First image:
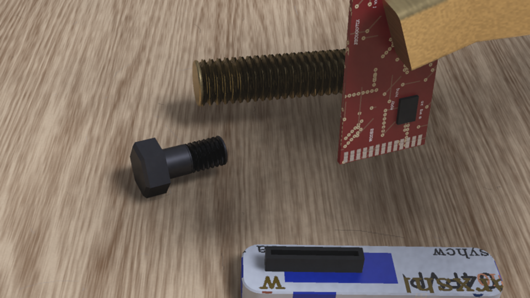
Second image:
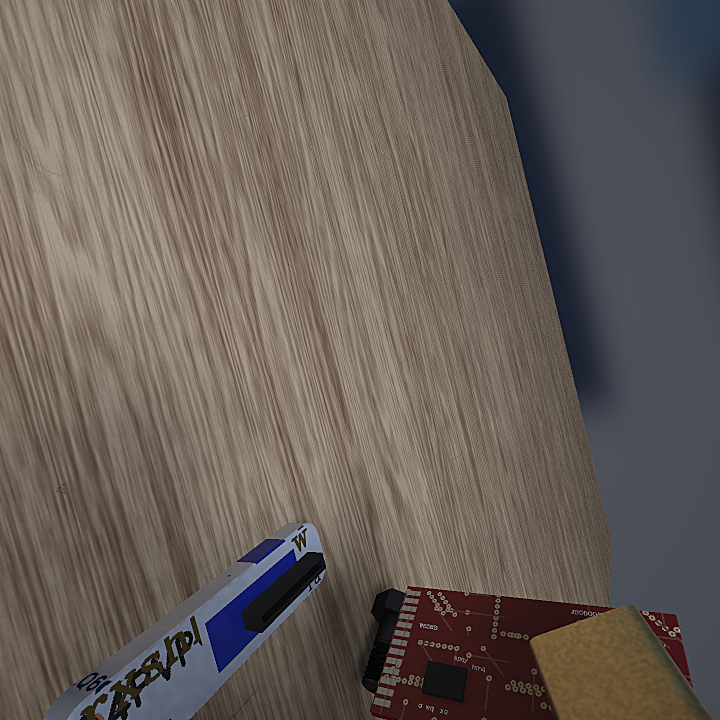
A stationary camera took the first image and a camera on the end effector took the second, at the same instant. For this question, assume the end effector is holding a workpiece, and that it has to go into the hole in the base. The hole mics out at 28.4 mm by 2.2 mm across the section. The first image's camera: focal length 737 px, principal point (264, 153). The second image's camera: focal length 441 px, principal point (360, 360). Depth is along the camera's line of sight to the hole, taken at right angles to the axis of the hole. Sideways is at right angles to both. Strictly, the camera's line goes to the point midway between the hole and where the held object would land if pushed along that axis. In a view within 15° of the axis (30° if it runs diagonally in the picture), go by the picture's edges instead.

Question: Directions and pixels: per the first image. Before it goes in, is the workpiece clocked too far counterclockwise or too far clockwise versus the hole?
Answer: counterclockwise

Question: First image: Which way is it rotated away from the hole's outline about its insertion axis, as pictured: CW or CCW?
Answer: CCW

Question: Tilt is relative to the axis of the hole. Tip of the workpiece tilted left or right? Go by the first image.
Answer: Right

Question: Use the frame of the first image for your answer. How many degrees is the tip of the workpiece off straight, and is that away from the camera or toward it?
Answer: 3°, toward the camera

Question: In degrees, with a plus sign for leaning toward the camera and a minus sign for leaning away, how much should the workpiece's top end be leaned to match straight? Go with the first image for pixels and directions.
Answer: +3°

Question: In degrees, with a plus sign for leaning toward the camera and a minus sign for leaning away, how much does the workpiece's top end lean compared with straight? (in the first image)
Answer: -3°

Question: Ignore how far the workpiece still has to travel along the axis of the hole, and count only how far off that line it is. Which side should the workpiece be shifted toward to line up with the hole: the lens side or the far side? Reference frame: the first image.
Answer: the lens side

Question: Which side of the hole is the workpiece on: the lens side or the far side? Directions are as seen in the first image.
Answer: the far side

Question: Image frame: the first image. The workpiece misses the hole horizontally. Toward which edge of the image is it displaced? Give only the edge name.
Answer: right
